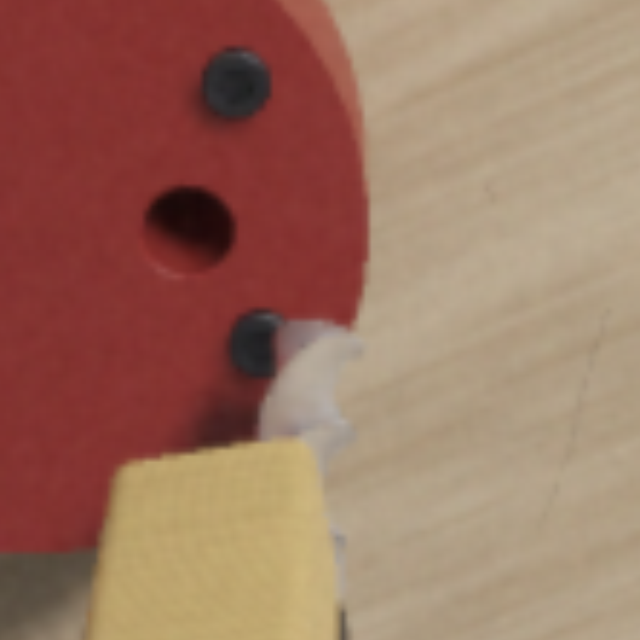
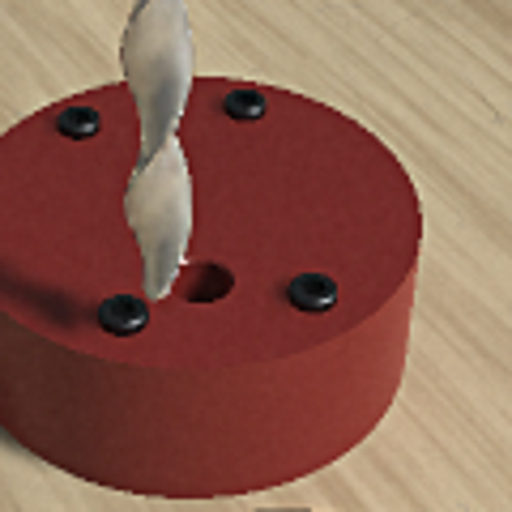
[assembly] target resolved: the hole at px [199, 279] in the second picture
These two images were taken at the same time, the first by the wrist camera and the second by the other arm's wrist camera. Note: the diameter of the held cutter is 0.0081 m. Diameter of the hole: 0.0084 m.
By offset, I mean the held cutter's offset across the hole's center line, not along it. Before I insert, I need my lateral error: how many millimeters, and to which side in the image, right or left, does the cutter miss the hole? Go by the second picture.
5.1 mm, left
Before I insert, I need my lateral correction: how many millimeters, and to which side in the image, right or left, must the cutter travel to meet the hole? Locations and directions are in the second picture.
5.1 mm, right
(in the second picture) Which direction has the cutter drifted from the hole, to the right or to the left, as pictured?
It has drifted to the left.
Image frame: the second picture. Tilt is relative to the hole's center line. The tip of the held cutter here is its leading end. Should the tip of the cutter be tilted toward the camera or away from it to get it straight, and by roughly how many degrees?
Away from the camera, 3°
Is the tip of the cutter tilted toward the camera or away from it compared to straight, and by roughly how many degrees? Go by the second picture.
Toward the camera, 3°
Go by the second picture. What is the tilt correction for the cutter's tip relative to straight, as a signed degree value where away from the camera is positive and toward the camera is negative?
+3°
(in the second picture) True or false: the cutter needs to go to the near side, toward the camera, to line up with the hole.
False
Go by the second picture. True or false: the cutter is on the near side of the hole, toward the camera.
True
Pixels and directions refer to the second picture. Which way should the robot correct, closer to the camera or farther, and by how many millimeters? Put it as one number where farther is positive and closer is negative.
+12.8 mm
